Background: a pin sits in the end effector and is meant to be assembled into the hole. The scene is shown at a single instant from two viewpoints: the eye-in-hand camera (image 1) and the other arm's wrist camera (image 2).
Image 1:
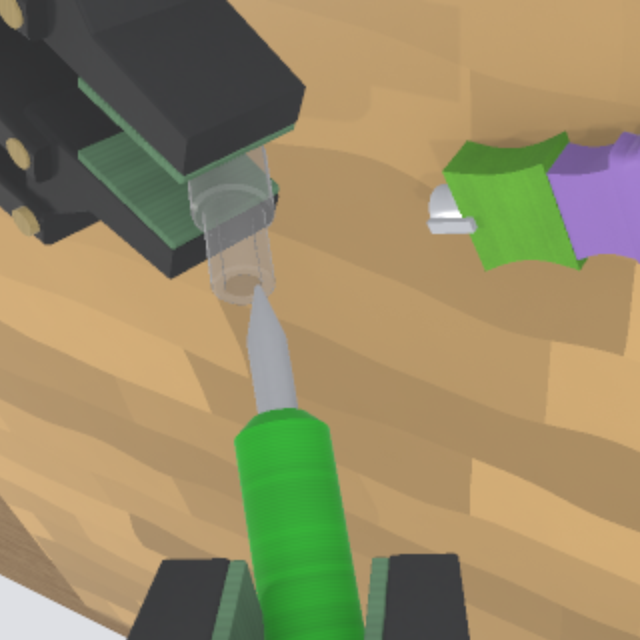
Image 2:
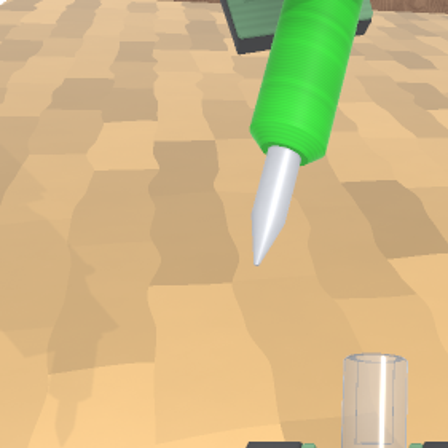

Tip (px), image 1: (257,286)
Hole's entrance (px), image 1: (243,287)
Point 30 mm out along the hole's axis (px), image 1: (270,485)
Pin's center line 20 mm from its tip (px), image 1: (284,449)
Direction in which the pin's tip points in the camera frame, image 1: [-0.21, -0.95, 0.23]
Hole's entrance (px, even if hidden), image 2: (376,358)
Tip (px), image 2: (256,265)
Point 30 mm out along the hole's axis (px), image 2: (381,146)
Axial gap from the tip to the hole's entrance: 12.3 mm
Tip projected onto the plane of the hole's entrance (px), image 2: (251,355)
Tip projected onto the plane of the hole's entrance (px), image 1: (246,204)
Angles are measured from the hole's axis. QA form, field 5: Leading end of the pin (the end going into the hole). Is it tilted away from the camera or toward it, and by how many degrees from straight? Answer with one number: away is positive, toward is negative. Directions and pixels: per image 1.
-11°
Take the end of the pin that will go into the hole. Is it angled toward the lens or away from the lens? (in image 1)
Toward the lens
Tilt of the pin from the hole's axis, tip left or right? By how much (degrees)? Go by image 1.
1 degree left
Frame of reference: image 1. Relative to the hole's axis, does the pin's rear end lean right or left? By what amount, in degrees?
1 degree right
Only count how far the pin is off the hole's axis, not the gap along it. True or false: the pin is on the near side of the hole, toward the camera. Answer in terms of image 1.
True
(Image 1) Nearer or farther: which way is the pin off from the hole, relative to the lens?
Nearer
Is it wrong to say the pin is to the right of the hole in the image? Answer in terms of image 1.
No
